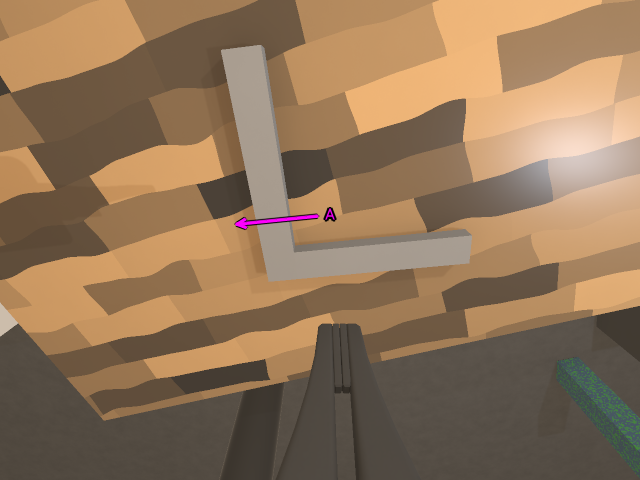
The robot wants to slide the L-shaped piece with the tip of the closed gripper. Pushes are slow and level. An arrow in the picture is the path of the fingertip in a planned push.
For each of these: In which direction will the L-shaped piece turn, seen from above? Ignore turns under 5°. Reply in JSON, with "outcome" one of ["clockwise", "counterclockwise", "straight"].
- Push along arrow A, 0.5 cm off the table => {"outcome": "straight"}
